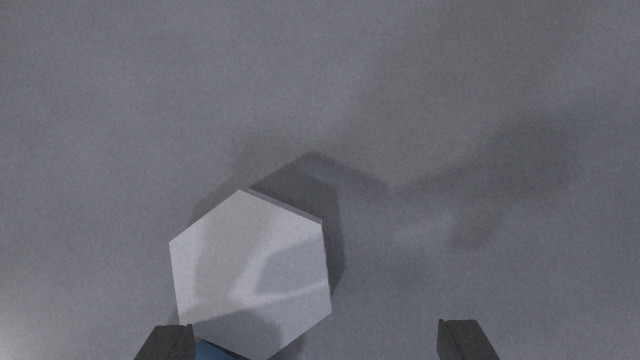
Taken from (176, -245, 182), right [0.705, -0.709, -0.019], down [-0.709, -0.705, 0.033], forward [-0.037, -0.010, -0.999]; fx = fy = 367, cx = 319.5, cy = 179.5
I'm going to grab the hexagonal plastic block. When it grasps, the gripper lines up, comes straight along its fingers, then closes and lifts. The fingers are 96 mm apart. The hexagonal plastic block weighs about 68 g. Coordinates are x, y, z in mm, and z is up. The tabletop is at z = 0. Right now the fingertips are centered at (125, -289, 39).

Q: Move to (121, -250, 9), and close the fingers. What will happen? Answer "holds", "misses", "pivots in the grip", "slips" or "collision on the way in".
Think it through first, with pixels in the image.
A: Open fingertips: (153, 259) and (353, 254)
Their height above the table: 9 mm
Way in: clear.
The fingers overlap it by 12 mm from their tips.
Width at the pads: 70 mm
Once gripped, the pads press on it about 5° from head-on.
Weight: about 68 g
Center of mass: (254, 271)
The pads can hold that.
Answer: holds

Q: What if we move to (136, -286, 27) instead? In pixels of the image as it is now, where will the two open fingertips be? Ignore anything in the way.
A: (216, 304) and (441, 299)

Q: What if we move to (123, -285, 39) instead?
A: (183, 336) and (425, 332)

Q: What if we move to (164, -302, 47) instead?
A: (281, 300) and (542, 295)

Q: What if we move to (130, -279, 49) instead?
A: (175, 321) and (435, 317)
